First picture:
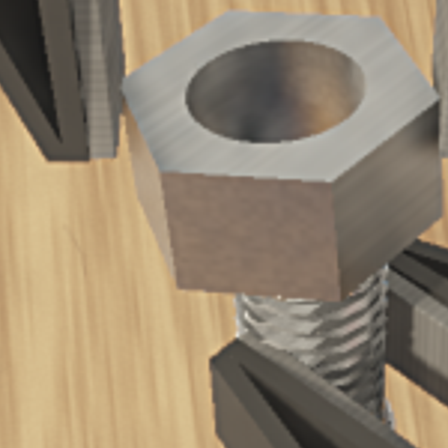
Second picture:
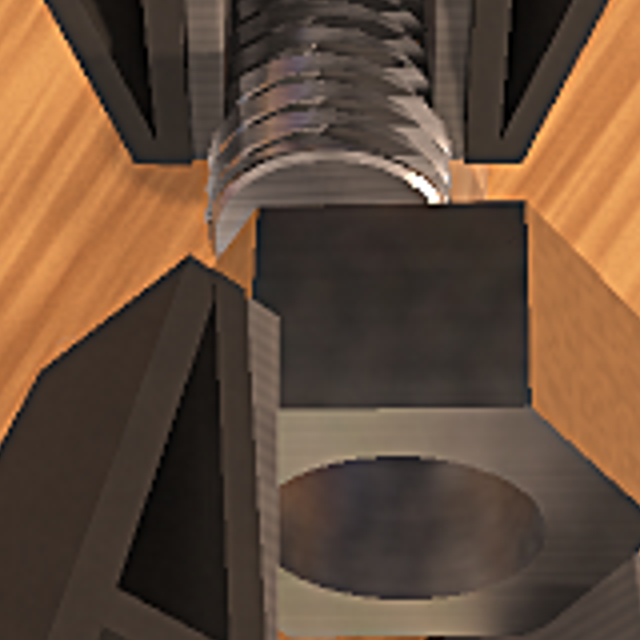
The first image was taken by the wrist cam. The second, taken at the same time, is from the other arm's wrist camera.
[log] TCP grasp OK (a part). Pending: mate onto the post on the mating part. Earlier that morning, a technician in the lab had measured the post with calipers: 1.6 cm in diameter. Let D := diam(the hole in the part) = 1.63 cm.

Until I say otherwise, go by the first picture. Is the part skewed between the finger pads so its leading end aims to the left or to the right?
right
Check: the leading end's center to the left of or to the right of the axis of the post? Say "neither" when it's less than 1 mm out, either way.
left
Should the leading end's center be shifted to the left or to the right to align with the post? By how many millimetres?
right, 1.9 mm
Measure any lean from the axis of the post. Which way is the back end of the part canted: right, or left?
It's canted left.
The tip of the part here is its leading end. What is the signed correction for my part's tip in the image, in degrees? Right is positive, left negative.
-2.5°
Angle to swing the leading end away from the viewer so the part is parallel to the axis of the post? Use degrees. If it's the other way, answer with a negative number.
5.3
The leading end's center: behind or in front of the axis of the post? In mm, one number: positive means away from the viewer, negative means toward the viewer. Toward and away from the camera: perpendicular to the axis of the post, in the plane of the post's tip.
-4.4
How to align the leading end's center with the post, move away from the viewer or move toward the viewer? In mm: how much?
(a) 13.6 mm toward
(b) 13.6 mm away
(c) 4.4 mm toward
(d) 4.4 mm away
d
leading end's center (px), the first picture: (287, 208)
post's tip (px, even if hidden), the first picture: (308, 242)
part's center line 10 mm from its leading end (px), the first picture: (278, 122)
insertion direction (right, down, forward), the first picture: [0.03, 0.73, 0.68]
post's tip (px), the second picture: (329, 240)
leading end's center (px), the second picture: (403, 330)
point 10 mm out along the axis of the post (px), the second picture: (329, 363)
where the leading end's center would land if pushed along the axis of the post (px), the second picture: (400, 219)
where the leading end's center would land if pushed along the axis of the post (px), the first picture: (290, 275)
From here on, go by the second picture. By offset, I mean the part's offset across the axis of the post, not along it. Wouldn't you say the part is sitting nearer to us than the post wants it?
Yes
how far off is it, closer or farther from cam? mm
closer, 1.9 mm
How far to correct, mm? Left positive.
4.5 mm
